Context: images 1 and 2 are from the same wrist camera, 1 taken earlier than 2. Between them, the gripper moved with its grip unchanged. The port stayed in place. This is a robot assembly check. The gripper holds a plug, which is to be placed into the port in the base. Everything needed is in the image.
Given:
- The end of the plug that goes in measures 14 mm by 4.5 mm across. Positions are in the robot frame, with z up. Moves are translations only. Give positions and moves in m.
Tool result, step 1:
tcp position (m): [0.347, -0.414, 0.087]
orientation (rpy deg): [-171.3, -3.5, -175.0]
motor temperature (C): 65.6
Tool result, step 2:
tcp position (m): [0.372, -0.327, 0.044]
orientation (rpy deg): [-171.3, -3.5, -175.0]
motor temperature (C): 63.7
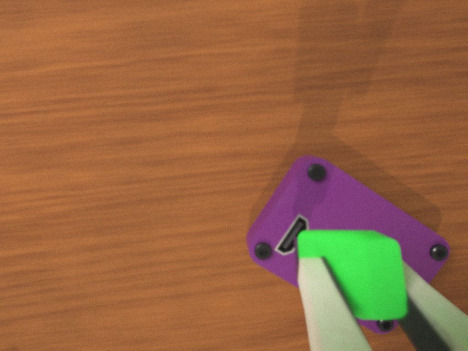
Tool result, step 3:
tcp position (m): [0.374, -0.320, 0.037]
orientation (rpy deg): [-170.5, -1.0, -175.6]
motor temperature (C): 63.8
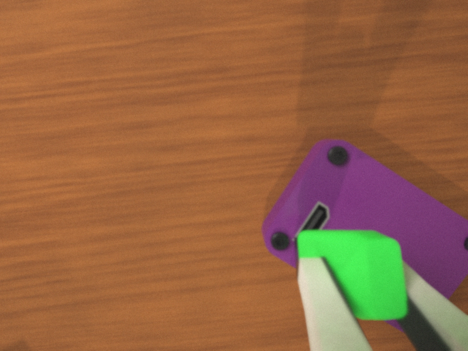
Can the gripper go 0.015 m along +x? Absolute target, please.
[0.389, -0.320, 0.037]
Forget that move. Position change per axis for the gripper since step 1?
[0.027, 0.094, -0.050]
